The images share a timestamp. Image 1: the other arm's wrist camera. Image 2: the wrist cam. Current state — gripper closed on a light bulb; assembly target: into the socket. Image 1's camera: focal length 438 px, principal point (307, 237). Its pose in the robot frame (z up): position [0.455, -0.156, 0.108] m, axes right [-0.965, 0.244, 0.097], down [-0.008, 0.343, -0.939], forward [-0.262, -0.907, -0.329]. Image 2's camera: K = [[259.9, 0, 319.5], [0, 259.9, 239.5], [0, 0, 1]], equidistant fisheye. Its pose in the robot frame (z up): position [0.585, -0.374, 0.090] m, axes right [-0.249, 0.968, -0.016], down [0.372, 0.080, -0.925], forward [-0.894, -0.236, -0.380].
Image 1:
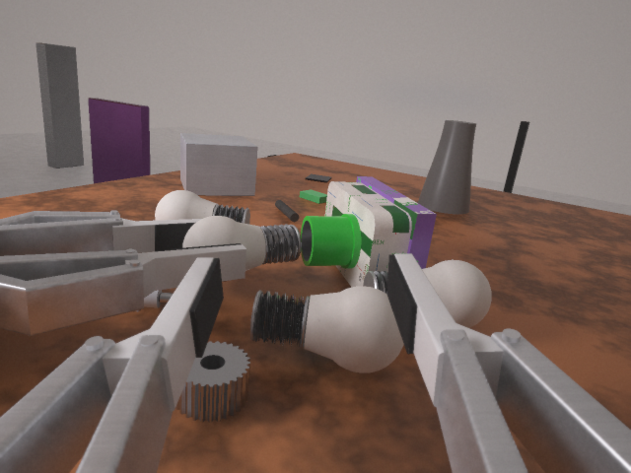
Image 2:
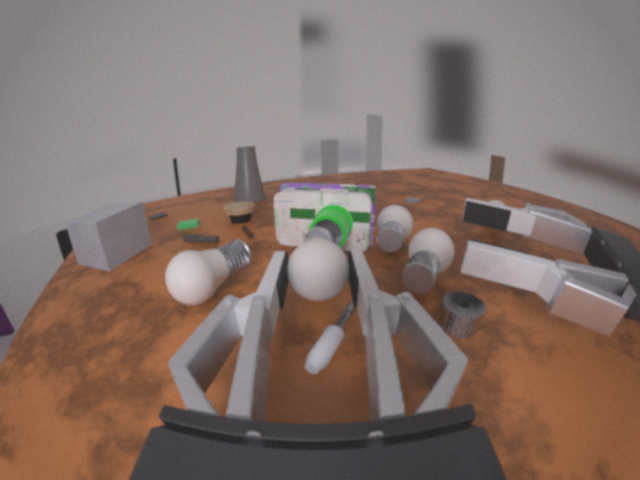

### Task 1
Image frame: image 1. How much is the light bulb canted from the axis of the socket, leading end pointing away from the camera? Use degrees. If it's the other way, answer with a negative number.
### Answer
14

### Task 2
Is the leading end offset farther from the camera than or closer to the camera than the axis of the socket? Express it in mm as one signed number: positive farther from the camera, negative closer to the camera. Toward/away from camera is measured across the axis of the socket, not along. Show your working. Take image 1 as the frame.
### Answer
Image 1: leading end at (293, 242), socket at (306, 240)
Image 2: leading end at (318, 240), socket at (326, 234)
Let g be the gap along the axis, d the offset away from image 1's camera, and s the offset downward in image 1
s ≈ 1.2 mm
In image 1 it looks 9.0 mm out along the axis: 0.97 g + 0.26 d = 9.0
In image 2 it looks -3.0 mm across the axis (right is positive): -0.63 d + 0.78 s = -3.0
Solving: g = 7.6 mm, d = 6.2 mm
So: 6.2
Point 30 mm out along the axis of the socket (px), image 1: (262, 240)
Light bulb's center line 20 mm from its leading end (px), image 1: (266, 244)
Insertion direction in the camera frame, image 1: [0.96, 0.01, 0.26]
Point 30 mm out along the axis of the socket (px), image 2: (318, 247)
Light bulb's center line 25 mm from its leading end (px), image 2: (318, 252)
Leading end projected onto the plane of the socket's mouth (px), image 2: (321, 237)
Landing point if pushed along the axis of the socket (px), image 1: (304, 242)

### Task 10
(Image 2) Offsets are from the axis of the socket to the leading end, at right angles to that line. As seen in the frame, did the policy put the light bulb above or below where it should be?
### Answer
Below

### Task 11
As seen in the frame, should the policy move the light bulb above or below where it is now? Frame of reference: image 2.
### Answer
Above
